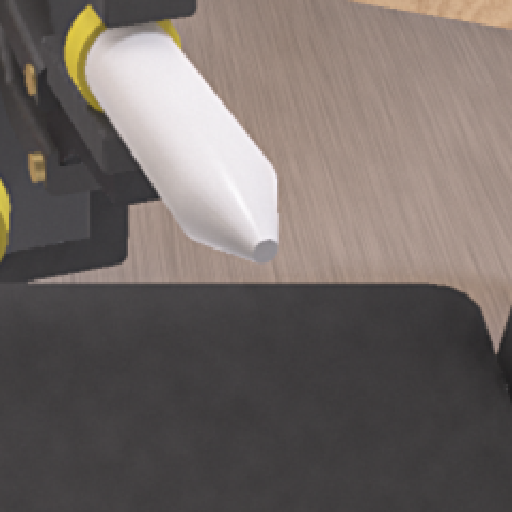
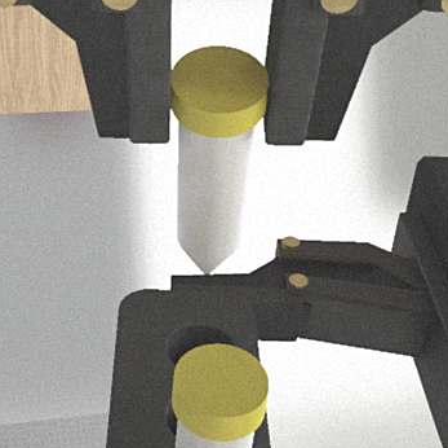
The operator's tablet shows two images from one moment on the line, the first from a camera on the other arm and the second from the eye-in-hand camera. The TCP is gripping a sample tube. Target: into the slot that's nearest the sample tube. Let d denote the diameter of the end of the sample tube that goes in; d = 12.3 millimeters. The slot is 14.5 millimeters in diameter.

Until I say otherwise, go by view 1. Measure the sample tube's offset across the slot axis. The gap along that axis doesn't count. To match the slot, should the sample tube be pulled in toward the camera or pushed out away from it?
Pulled in
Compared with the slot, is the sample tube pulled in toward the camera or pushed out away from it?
Pushed out
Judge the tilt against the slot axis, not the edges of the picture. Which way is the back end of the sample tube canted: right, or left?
It's canted left.
